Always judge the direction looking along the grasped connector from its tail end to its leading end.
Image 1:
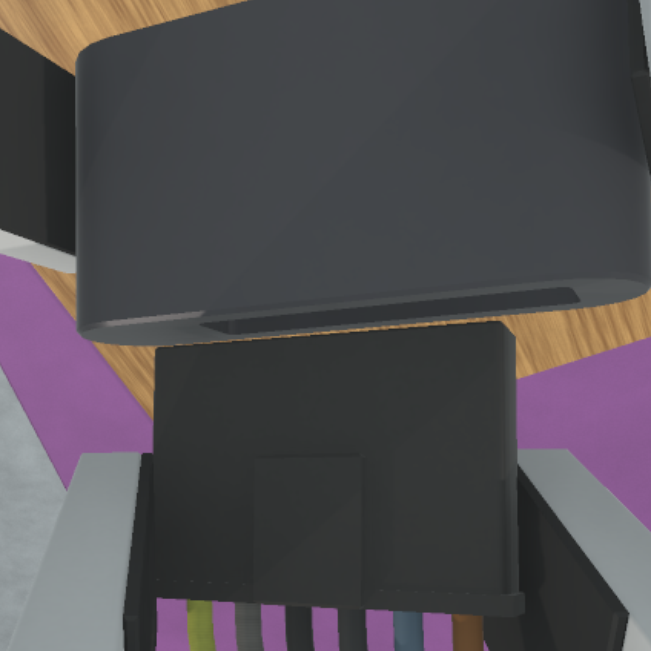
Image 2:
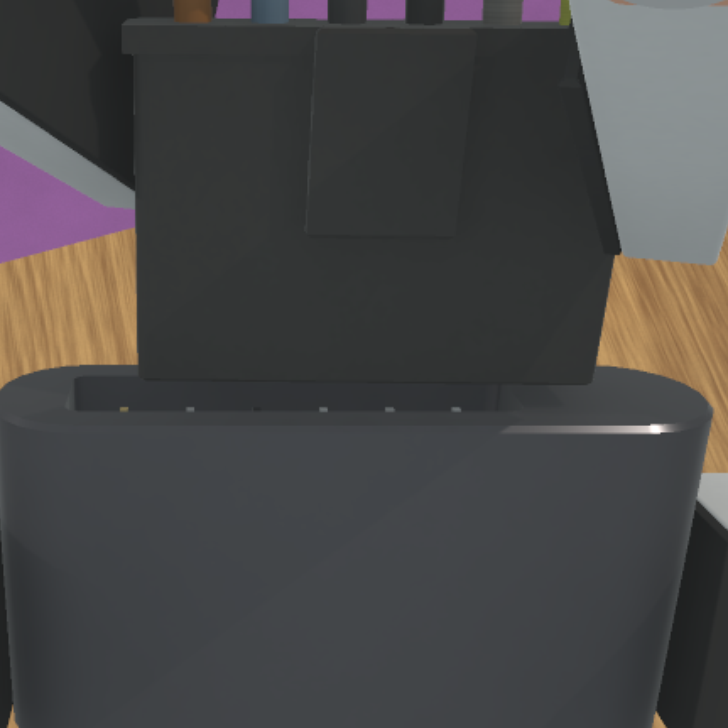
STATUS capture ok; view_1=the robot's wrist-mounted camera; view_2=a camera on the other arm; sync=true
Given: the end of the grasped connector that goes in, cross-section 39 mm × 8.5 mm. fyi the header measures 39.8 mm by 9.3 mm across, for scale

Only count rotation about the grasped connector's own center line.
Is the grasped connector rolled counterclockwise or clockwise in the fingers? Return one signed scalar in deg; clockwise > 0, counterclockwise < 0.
-27
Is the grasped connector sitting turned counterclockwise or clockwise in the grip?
Counterclockwise
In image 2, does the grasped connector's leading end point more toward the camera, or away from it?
Away
